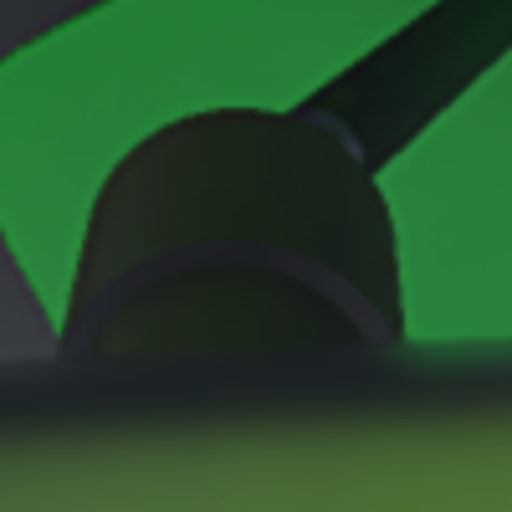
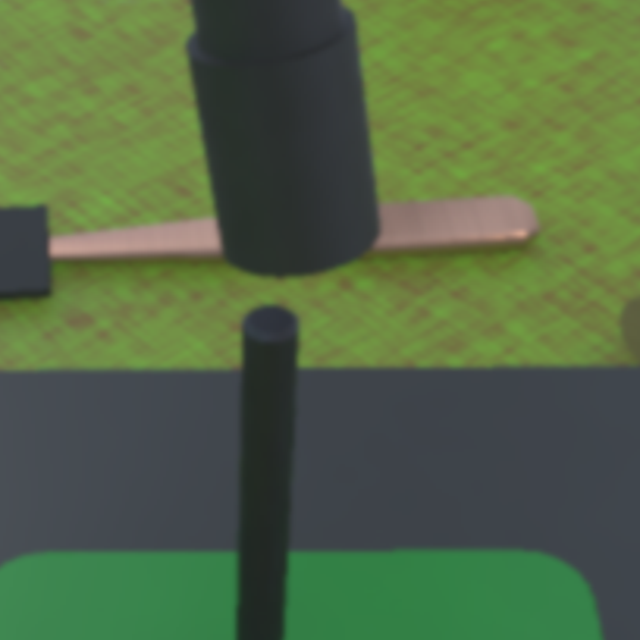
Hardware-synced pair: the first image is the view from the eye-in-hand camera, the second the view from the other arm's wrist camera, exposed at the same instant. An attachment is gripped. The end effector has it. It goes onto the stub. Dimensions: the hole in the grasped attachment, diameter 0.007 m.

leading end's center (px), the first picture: (241, 256)
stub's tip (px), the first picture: (306, 165)
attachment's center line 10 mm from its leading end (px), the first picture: (237, 316)
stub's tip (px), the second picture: (271, 318)
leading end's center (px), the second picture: (301, 240)
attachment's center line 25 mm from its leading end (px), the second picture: (268, 20)
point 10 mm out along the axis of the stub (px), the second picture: (273, 246)
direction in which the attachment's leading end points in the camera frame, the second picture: [0.18, 0.83, 0.53]
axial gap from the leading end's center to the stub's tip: 9 mm
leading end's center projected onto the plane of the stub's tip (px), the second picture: (298, 305)
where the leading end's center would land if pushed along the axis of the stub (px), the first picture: (280, 222)
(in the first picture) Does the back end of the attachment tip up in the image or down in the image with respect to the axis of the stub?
down
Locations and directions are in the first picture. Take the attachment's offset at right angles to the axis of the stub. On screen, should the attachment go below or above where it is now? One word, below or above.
above
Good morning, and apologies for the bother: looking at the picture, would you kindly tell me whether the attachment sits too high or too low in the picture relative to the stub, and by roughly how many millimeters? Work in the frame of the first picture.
Too low, by 3 mm
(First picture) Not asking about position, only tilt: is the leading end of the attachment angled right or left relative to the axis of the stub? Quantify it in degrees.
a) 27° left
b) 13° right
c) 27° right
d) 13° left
d
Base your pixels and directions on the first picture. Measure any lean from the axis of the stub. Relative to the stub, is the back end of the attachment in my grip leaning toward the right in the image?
Yes
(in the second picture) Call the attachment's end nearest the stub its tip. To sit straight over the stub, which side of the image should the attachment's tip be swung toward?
Left
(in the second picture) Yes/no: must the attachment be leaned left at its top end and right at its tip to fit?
no
